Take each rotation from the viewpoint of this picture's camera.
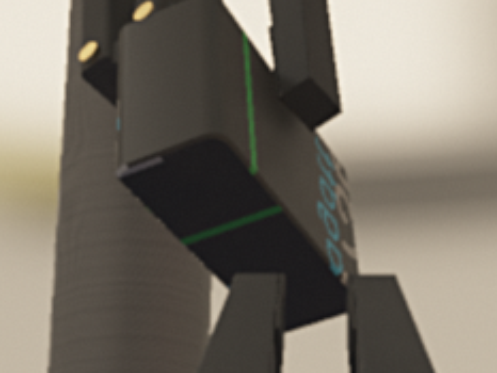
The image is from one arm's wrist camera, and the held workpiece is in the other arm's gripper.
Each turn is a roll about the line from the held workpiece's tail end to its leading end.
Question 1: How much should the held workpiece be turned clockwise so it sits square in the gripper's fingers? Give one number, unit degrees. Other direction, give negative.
-9.8
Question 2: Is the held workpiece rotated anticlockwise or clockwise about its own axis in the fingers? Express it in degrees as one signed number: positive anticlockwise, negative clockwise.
-9.8
